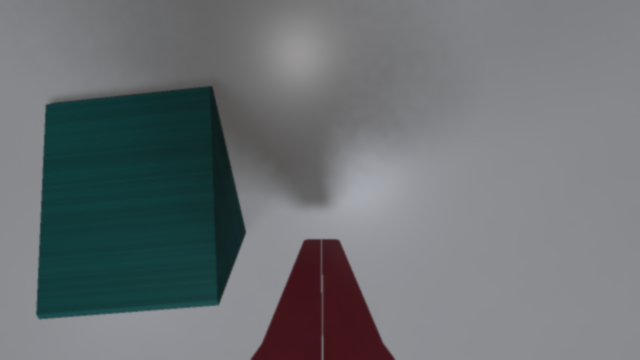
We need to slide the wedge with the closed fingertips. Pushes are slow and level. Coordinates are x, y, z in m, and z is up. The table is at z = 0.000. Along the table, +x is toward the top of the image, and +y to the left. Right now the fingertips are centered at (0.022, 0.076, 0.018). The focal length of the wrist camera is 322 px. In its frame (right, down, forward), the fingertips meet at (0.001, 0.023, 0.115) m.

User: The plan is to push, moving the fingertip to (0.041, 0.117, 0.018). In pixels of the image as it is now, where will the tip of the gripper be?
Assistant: (196, 195)

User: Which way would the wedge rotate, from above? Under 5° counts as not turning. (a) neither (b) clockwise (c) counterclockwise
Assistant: c

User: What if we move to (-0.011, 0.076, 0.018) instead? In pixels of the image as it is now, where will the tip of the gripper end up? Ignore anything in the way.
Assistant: (321, 313)

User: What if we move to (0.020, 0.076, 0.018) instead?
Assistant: (321, 247)

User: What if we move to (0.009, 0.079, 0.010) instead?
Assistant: (312, 258)

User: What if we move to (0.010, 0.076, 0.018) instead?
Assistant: (321, 271)
